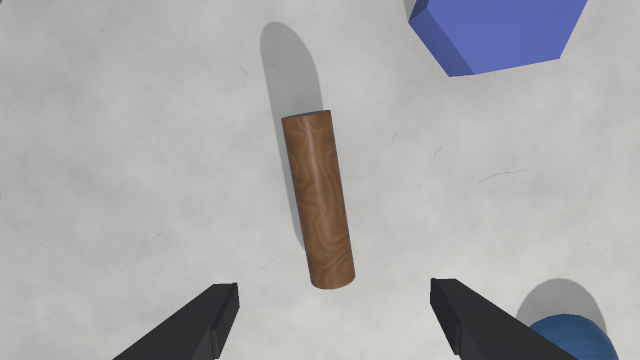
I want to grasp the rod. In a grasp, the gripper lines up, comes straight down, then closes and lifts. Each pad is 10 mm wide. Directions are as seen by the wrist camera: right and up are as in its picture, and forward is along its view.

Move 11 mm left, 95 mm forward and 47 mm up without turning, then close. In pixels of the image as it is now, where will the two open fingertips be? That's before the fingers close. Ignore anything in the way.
[255, 166] and [364, 163]

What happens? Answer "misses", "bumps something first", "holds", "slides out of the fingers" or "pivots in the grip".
slides out of the fingers

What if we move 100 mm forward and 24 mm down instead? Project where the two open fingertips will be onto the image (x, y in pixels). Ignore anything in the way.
[274, 282] and [381, 280]
